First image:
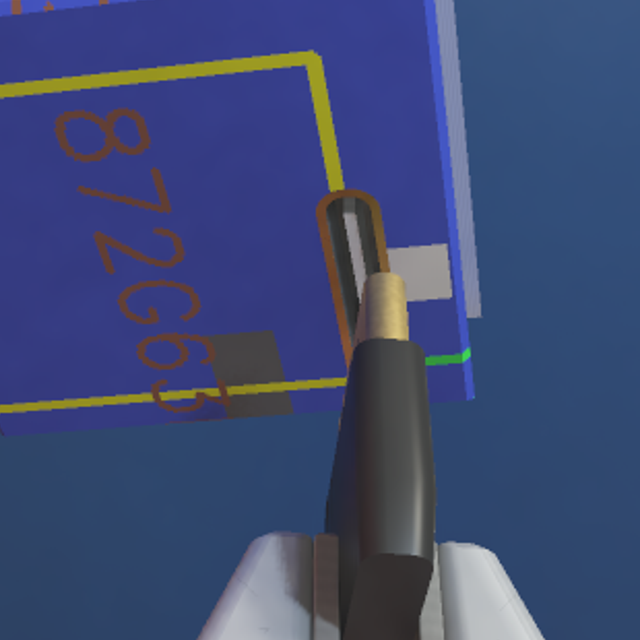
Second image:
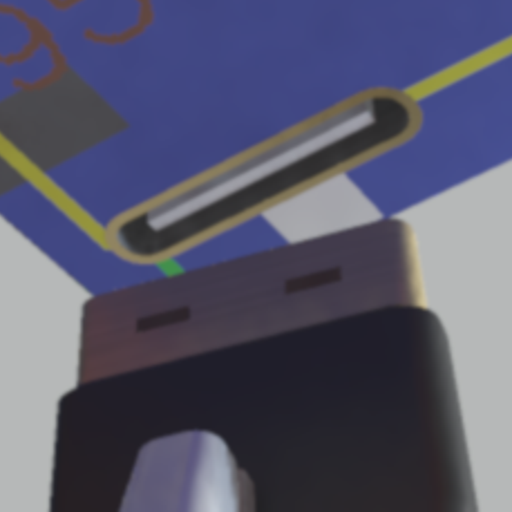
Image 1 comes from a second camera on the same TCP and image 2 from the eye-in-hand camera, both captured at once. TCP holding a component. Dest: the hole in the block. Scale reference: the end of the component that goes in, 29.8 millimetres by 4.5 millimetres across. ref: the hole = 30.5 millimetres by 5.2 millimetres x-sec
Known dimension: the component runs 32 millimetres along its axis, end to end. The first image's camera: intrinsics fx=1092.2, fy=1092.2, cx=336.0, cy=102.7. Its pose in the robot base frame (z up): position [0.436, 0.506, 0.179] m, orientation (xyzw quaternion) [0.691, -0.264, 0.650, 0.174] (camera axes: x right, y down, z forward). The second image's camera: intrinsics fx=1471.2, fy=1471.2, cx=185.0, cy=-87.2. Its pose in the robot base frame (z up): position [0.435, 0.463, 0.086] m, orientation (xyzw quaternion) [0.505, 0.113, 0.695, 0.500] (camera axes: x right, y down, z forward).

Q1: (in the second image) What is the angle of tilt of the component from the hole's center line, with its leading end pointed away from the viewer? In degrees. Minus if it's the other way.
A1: -1

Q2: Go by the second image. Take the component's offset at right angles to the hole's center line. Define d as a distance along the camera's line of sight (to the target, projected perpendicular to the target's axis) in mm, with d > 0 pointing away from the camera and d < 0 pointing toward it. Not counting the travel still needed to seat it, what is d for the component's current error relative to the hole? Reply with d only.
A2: 1.5

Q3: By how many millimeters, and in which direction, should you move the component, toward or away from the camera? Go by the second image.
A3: 1.5 mm toward the camera

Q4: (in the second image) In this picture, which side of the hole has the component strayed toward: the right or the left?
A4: It has strayed toward the left.

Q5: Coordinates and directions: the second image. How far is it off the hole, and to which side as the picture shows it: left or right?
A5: 1.5 mm to the left

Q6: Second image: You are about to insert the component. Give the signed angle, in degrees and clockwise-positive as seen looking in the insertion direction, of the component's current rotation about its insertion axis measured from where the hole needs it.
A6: +14°

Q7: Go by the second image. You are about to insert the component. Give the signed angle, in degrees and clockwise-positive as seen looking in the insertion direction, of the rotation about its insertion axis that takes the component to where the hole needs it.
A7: -14°
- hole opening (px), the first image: (362, 291)
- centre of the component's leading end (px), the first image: (369, 364)
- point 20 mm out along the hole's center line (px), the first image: (363, 431)
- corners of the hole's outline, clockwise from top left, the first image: (322, 200), (368, 195), (397, 372), (357, 375)
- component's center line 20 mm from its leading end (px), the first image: (373, 521)
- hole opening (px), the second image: (258, 179)
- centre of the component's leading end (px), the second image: (244, 272)
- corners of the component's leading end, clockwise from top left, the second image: (76, 298), (403, 211), (418, 245), (97, 329)
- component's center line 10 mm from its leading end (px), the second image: (248, 371)
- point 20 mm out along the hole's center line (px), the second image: (266, 365)
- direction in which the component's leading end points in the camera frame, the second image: [0.00, -0.59, 0.81]
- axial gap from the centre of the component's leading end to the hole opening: 9.3 mm
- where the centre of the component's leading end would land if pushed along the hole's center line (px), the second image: (242, 191)
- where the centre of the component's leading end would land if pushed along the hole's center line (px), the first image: (368, 303)

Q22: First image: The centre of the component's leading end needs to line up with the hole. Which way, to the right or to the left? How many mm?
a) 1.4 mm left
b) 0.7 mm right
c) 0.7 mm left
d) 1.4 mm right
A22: c
